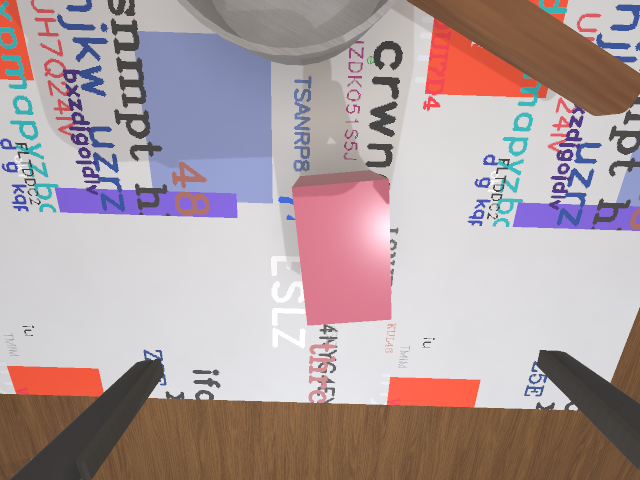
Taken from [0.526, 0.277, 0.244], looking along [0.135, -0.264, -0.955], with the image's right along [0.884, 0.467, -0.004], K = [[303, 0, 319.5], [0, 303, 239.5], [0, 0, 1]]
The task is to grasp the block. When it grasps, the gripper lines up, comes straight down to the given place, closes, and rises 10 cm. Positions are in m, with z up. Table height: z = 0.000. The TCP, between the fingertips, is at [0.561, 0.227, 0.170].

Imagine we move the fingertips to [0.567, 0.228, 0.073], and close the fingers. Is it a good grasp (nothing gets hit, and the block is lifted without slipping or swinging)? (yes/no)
no

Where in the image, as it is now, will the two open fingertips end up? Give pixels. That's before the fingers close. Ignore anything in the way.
[252, 258] and [434, 252]

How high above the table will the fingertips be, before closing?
0.073 m

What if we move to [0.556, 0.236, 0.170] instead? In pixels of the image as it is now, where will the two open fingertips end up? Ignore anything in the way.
[155, 338] and [541, 328]

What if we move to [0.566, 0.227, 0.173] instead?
[176, 380] and [558, 371]

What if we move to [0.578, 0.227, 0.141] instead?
[240, 332] and [521, 325]

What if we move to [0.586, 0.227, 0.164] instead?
[246, 382] and [585, 374]
